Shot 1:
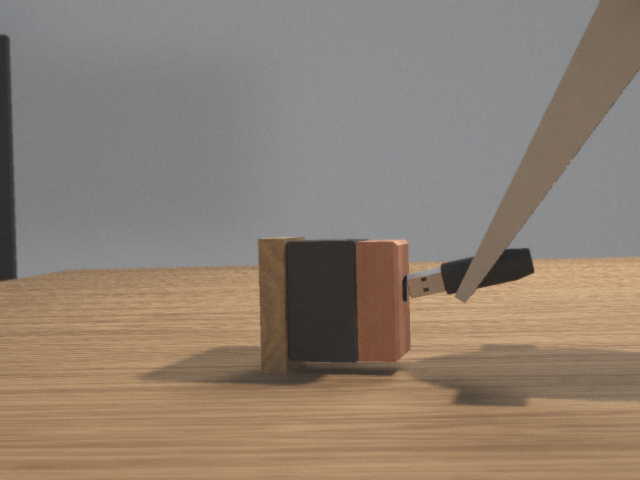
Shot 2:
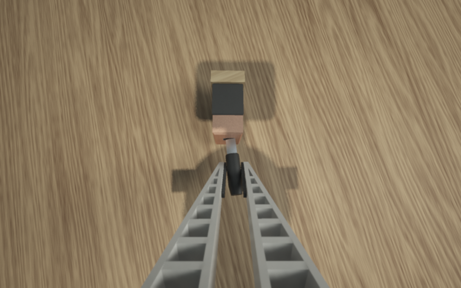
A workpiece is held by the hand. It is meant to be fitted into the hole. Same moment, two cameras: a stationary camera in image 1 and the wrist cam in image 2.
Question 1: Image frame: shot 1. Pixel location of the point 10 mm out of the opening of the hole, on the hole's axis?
(434, 289)

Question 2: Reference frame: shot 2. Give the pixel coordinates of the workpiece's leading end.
(230, 140)

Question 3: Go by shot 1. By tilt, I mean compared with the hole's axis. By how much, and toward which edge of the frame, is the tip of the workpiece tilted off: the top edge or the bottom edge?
12° toward the bottom edge

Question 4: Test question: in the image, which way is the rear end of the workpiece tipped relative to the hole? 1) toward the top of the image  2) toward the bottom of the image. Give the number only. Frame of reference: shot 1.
1

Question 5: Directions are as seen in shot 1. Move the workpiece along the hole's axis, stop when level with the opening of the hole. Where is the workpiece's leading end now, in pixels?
(405, 286)

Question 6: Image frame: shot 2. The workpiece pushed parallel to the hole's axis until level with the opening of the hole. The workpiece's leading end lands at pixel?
(230, 139)

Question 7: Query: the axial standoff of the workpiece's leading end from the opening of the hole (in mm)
1.2

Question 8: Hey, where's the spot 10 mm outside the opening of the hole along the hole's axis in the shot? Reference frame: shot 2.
(228, 152)

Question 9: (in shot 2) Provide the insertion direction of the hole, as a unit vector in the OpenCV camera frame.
[-0.01, -0.99, 0.17]

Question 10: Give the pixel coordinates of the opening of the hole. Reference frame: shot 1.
(404, 289)

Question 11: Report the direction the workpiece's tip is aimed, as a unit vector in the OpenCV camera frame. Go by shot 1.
[-0.96, 0.22, 0.19]

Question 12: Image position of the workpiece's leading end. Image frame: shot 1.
(408, 286)

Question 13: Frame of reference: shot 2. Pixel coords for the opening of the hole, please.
(228, 139)

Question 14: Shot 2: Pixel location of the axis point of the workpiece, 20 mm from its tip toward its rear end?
(233, 165)

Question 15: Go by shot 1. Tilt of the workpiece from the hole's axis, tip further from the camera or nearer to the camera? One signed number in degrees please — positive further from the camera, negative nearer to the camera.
-5

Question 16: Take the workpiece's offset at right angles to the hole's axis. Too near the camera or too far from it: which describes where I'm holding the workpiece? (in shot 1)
Too far from it.

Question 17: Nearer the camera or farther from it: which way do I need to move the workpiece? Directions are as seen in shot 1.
Nearer the camera.

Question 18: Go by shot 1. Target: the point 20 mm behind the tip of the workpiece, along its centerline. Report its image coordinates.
(467, 274)

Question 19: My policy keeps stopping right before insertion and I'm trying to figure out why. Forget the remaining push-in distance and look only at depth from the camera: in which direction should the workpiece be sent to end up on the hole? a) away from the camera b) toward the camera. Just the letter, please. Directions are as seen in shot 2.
a

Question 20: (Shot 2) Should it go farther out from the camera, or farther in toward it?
Farther out from the camera, 0.7 mm.
